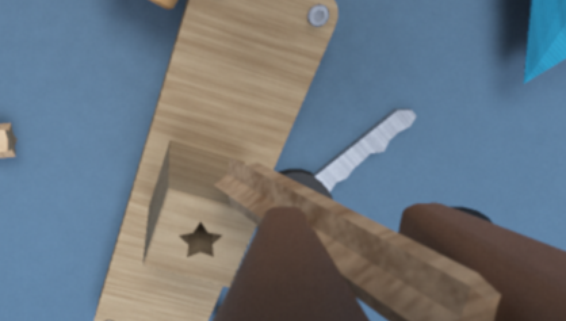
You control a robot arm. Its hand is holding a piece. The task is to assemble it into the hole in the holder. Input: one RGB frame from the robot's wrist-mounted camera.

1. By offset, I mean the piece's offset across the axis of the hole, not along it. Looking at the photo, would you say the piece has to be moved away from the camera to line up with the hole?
Yes

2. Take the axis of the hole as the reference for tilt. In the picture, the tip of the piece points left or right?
left

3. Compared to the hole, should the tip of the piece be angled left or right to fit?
Right.

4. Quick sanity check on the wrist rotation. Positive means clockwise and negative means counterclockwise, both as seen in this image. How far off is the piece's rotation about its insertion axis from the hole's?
-19°

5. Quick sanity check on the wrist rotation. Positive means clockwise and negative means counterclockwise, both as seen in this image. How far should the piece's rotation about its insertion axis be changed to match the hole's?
19°

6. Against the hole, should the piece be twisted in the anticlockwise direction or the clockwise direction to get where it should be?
clockwise

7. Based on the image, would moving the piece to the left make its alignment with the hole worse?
No

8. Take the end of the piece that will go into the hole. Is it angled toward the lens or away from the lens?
Away from the lens

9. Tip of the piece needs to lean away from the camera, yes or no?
No

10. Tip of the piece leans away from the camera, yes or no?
Yes
